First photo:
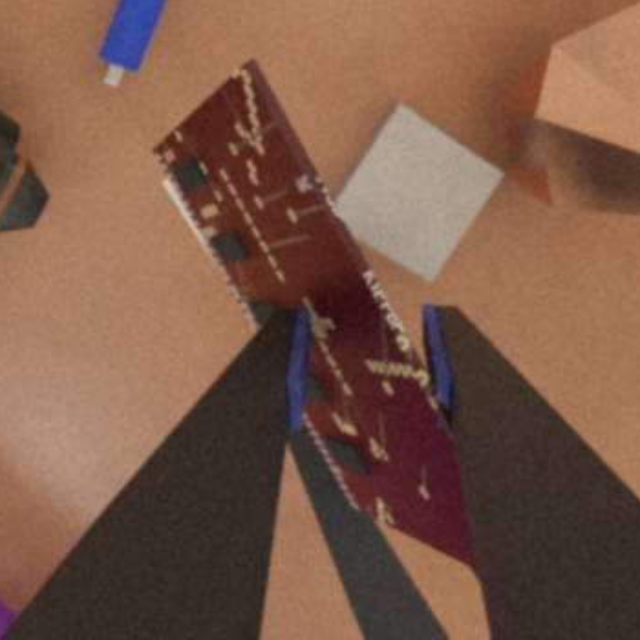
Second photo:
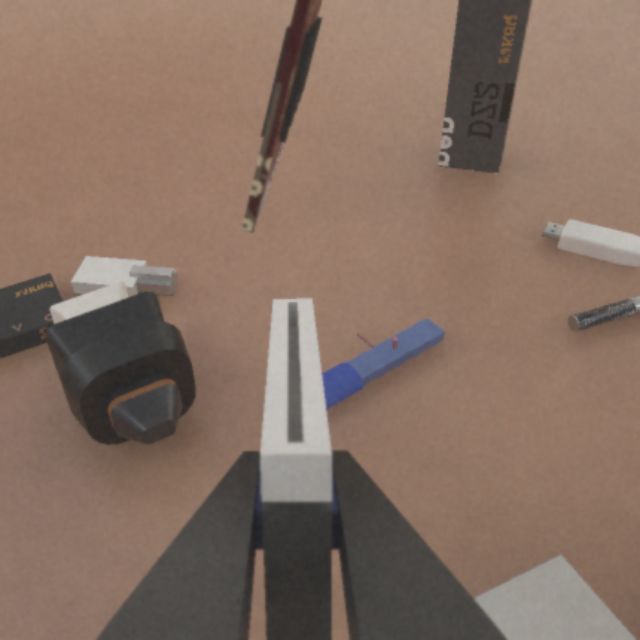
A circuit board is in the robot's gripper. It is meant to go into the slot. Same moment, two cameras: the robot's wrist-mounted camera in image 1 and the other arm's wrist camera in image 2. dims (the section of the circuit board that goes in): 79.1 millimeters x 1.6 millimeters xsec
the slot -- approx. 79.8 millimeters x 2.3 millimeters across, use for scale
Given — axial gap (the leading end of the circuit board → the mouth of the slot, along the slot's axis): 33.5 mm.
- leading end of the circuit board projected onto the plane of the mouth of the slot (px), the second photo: (275, 347)
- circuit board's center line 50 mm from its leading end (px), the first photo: (357, 334)

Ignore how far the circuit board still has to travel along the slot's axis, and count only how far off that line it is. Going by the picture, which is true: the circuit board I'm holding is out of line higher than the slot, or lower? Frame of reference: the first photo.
higher

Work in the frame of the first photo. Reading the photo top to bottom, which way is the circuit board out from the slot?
Toward the top
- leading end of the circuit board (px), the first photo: (256, 329)
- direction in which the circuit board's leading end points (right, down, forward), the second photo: [-0.23, 0.86, 0.45]

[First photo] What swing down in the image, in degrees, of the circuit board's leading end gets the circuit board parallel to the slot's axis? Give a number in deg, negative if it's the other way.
-1.2
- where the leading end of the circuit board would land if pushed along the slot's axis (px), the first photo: (260, 323)
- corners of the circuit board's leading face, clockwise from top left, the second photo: (281, 131), (288, 132), (254, 229), (242, 226)
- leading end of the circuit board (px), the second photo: (271, 168)
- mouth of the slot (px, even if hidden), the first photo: (282, 330)

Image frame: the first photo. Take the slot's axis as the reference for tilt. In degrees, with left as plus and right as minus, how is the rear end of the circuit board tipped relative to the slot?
-17.8°

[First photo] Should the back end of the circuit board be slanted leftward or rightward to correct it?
It should be slanted leftward.

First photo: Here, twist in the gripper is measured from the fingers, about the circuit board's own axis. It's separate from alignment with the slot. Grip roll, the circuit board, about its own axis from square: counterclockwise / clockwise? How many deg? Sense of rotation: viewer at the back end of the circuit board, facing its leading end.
counterclockwise, 29.9°
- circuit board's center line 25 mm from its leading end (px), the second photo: (308, 18)
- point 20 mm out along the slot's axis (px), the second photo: (292, 247)
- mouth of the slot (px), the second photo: (293, 353)

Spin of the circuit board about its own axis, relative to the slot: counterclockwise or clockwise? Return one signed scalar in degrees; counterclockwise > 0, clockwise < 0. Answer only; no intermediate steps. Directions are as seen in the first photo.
-2.5

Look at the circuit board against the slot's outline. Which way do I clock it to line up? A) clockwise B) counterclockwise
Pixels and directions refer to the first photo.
B

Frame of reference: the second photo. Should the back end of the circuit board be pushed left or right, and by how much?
Left, 15.4°

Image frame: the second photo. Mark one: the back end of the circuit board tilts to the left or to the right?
right
